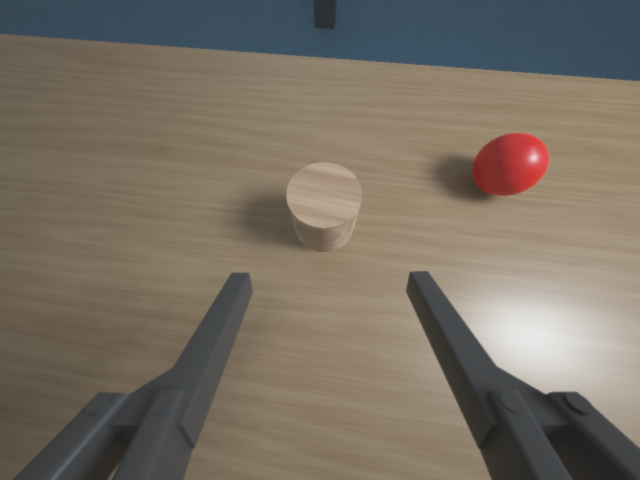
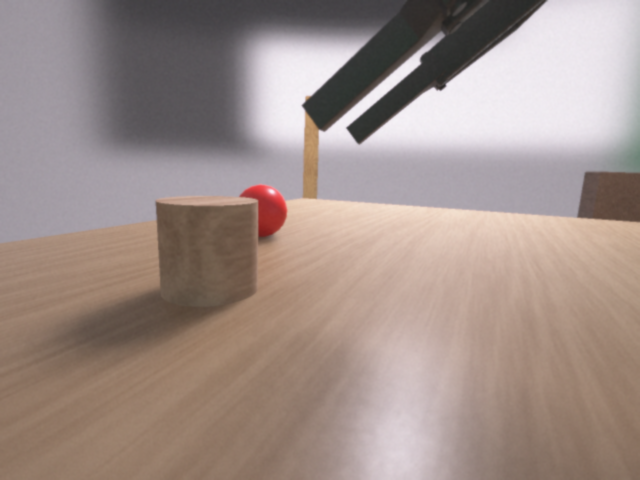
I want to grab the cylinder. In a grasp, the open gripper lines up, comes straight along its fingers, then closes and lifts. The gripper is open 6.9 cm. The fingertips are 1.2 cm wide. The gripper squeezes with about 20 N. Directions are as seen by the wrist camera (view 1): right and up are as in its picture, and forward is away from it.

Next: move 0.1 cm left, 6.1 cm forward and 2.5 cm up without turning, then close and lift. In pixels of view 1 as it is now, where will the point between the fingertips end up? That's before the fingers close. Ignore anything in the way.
[324, 231]

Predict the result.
A finger catches its edge, and pushes it aside.
